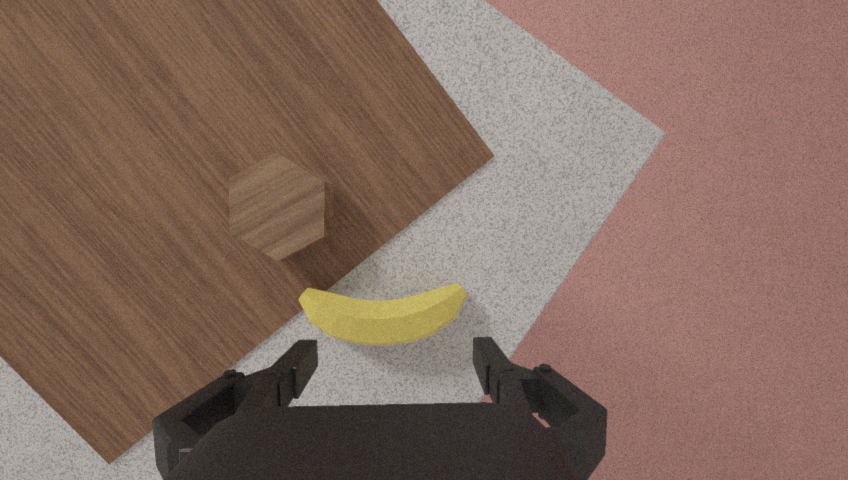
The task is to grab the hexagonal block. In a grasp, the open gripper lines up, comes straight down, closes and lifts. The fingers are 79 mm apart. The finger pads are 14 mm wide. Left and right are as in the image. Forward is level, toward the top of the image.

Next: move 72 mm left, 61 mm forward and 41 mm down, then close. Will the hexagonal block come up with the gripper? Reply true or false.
true
